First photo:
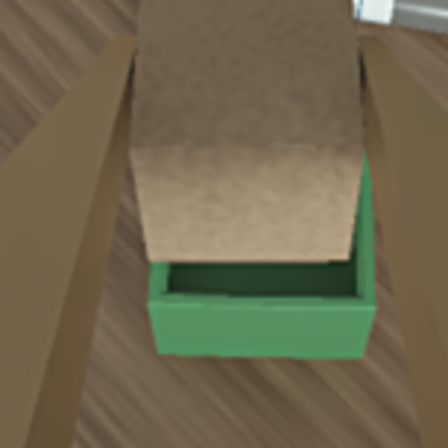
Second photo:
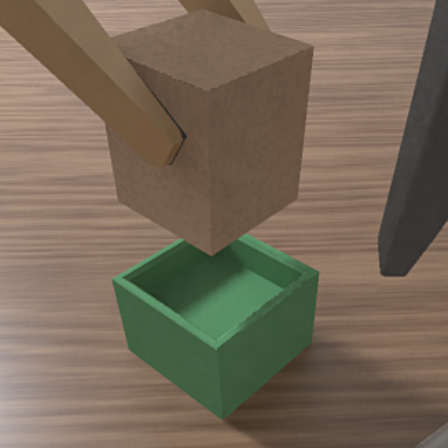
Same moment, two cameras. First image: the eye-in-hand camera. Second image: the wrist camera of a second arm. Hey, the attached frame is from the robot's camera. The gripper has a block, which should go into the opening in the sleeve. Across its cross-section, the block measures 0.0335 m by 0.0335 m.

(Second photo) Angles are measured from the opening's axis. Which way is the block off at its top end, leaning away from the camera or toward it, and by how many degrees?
Toward the camera, 2°
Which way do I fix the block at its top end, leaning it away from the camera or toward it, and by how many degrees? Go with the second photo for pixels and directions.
Away from the camera, 2°
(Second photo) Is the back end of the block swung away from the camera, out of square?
No
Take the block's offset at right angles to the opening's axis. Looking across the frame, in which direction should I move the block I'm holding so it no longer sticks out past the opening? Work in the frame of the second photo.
To the right.
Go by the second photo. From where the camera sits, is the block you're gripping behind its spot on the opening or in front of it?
Behind
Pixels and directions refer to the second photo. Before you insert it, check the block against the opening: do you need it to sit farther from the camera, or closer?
Closer
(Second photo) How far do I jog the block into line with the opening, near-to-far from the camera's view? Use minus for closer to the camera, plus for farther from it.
-4.9 mm
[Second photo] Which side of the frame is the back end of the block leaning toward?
Right
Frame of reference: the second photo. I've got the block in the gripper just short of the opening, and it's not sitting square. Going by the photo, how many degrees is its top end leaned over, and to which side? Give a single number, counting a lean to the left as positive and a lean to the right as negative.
-2°
